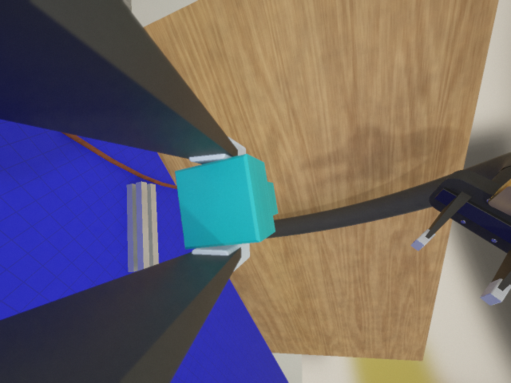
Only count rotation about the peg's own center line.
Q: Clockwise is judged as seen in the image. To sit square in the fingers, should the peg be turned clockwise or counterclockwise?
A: clockwise
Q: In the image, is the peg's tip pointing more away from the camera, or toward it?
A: away
